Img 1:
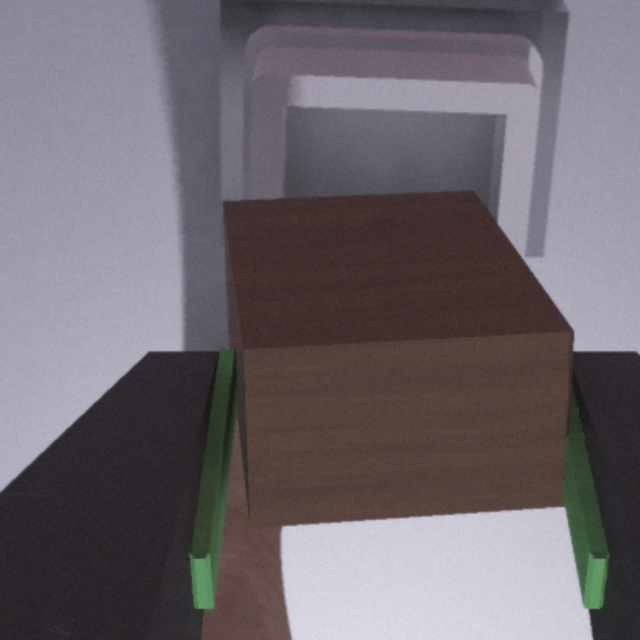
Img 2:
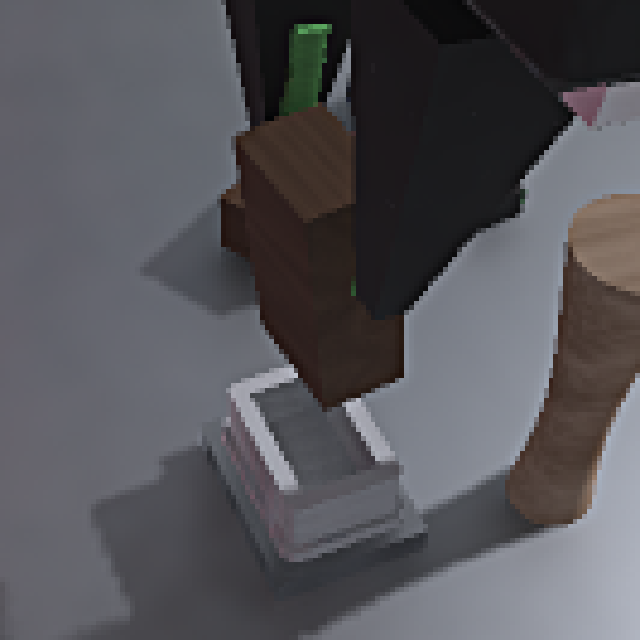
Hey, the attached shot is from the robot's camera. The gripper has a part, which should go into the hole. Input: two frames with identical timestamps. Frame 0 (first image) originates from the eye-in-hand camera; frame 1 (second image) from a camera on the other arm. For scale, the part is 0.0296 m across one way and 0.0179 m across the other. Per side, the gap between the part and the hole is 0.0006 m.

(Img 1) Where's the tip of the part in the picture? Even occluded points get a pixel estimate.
(350, 267)
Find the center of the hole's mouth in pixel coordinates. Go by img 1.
(391, 175)
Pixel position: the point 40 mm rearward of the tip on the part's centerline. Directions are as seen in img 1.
(402, 409)
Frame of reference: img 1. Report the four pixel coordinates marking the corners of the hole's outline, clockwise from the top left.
(282, 105), (507, 114), (495, 242), (280, 234)
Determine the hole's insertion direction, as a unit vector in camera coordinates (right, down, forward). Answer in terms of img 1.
[0.00, -0.44, 0.90]
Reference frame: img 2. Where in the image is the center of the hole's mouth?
(313, 429)
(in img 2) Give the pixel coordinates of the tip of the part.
(330, 349)
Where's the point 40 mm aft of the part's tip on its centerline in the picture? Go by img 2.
(315, 182)
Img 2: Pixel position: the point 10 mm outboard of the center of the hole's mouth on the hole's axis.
(315, 400)
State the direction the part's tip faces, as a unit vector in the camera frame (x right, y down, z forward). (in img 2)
[0.13, 0.60, 0.79]
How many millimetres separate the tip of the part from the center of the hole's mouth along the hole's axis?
32.6 mm
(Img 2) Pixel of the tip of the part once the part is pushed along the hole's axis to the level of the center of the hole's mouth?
(322, 447)
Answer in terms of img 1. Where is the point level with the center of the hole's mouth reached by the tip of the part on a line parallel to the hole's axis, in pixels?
(350, 172)
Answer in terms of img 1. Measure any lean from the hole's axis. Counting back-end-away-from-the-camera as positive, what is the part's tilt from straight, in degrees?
-4 degrees
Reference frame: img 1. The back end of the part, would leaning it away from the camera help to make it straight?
Yes
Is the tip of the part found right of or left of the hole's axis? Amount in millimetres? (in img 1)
Left, 5.8 mm
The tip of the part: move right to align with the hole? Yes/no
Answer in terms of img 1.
Yes
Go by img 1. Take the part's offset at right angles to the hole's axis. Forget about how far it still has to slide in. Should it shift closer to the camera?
No
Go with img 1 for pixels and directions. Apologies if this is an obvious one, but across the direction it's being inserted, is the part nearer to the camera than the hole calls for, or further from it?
nearer
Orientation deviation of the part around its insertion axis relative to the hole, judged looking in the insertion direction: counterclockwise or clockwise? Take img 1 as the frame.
counterclockwise
